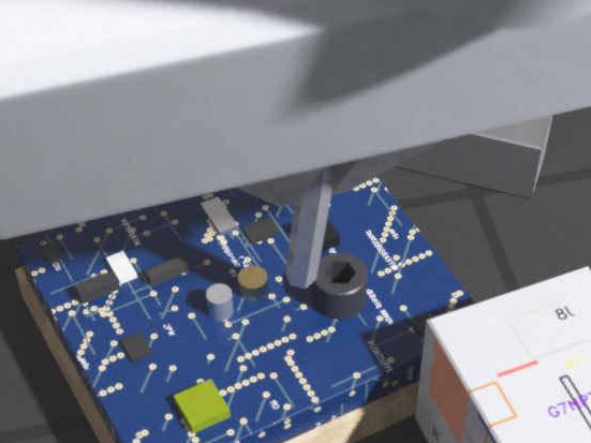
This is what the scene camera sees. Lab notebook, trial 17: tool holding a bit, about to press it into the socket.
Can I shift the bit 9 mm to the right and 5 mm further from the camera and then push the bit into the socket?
Not yet. Swing the bit's rear end 5° to the left and 8° further from the camera, pivoting on its lower end. Twist it 11° anticlockwise, as seen from its rear end. Then make that move, and guide it straight in.
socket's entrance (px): (340, 272)
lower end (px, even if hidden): (300, 276)
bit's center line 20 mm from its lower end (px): (308, 228)
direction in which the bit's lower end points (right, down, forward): [-0.10, 0.45, 0.89]
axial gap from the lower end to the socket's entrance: 5 mm
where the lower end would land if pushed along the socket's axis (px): (300, 288)
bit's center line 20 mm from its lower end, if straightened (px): (299, 217)
